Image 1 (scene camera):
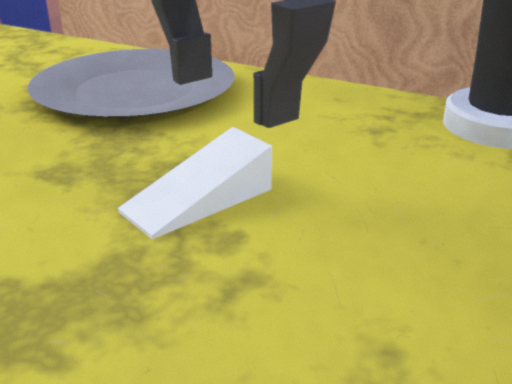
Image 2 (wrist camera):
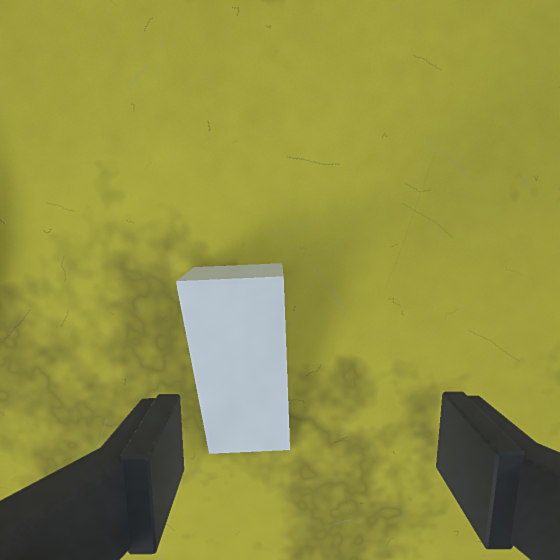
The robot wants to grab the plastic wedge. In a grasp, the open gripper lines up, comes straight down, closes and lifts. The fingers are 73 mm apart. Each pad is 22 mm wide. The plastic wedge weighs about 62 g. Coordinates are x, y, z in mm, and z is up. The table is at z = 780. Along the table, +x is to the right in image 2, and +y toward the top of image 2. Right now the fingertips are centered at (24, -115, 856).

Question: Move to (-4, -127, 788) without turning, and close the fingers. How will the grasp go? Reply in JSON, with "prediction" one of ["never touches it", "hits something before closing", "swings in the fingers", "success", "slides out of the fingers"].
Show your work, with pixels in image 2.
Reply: Open fingertips: (159, 369) and (315, 368)
Their height above the table: 8 mm
Way in: clear.
The fingers overlap it by 14 mm from their tips.
Width at the pads: 40 mm
Once gripped, the pads press on it head-on.
Weight: about 62 g
Center of mass: (240, 343), 13 mm horizontally from the middle of where it's gripped
The pads can hold that.
Answer: {"prediction": "success"}
